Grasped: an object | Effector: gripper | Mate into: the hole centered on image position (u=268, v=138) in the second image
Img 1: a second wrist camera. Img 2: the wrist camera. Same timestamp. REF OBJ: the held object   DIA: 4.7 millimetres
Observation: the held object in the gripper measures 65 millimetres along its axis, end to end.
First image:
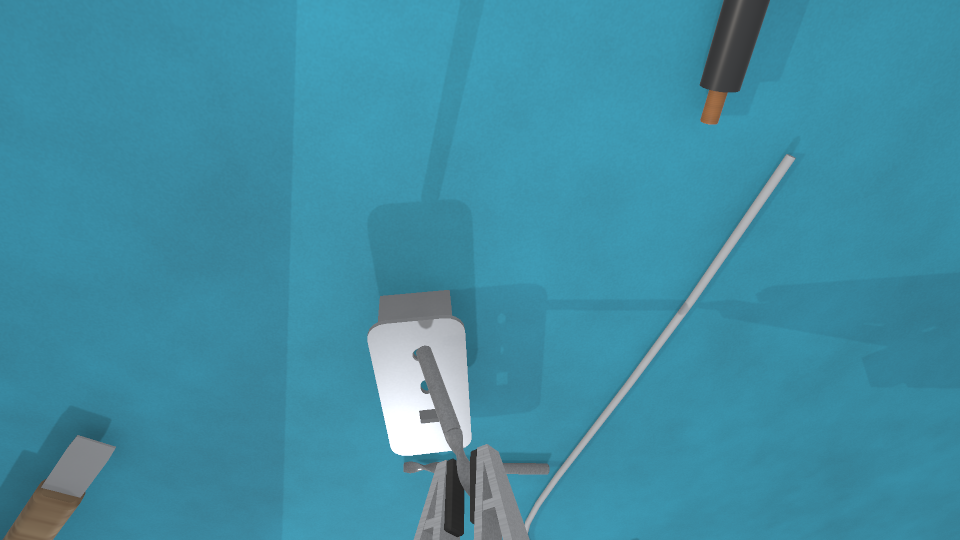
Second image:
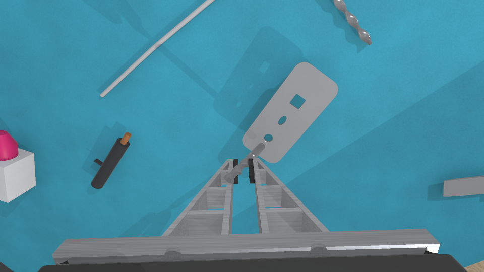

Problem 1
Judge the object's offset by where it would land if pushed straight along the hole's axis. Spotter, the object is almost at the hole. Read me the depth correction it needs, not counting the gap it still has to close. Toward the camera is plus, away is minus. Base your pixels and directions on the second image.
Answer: +4.6 mm
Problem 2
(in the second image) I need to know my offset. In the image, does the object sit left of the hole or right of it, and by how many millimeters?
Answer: Left of it, 3.5 mm
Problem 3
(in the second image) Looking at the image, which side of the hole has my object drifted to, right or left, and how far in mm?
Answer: Left, 3.5 mm
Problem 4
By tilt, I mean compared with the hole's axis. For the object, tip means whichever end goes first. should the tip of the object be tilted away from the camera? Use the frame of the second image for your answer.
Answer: no
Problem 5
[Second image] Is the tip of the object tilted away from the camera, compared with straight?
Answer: Yes
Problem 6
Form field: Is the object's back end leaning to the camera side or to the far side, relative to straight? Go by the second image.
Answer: The back end leans 11.2° to the camera side.
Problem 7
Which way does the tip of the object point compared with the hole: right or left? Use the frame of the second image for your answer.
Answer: Right
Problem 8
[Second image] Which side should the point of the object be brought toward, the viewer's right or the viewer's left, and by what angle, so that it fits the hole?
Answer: The viewer's left, 9.2°
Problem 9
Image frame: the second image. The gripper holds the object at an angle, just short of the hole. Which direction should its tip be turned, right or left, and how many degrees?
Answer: Left, 9.2 degrees
